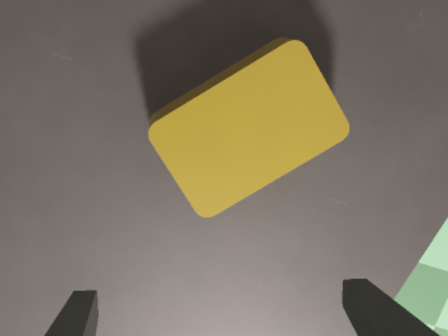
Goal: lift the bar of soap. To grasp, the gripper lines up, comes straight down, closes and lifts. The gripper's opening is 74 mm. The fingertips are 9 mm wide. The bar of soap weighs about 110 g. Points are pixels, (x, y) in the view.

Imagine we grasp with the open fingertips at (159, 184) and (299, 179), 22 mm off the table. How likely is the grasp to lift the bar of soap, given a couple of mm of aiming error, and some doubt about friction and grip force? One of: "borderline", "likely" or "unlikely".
unlikely
